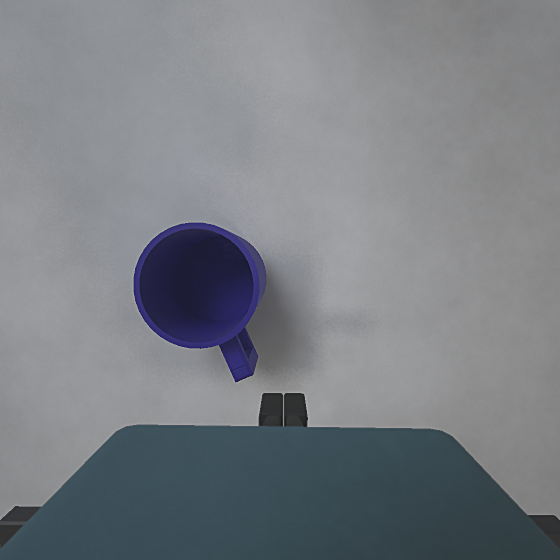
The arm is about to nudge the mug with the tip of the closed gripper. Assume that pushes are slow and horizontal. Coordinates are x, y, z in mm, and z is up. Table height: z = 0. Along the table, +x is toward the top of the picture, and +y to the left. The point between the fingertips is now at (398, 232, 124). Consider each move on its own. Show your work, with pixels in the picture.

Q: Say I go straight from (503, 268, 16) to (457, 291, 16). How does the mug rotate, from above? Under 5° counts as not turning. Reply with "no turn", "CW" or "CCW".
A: Center of mass: (215, 289)
Path: (233, 205) to (203, 269)
Looking along the push, its line passes 17 mm right of the center of mass.
Pushing on the right turns it counterclockwise.
Answer: CCW

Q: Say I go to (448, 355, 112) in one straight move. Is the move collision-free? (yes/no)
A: Path of the gripper's tip: (283, 414) to (18, 293)
Height above the table: 124 mm to 112 mm
Nothing is in the way.
Answer: yes

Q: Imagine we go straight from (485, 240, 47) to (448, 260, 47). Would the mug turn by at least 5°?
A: Center of mass: (215, 289)
Path: (271, 226) to (239, 284)
Looking along the push, its line passes 14 mm left of the center of mass.
Pushing on the left turns it clockwise.
Answer: Yes
